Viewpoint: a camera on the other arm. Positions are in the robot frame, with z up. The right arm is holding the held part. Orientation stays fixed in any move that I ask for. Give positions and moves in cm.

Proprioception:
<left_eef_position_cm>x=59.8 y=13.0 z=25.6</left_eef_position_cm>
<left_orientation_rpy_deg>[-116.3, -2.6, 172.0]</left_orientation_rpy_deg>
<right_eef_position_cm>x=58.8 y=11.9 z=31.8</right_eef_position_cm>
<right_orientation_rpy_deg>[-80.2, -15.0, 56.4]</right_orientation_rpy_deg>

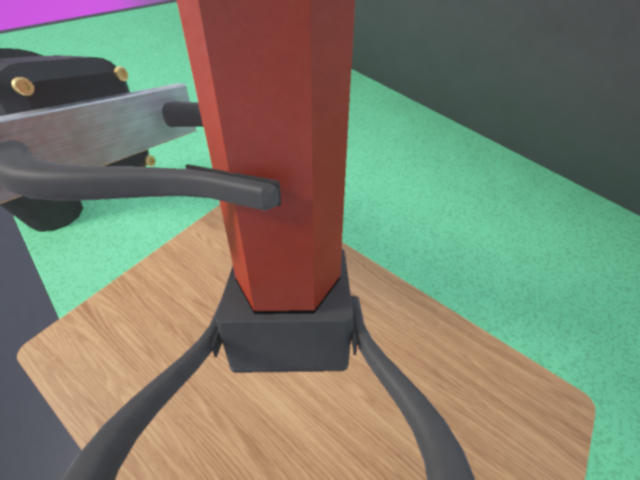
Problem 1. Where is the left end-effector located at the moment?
x=59.8 y=13.0 z=25.6

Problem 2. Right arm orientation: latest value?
[-80.2, -15.0, 56.4]

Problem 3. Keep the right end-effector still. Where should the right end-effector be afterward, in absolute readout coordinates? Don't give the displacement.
x=58.8 y=11.9 z=31.8
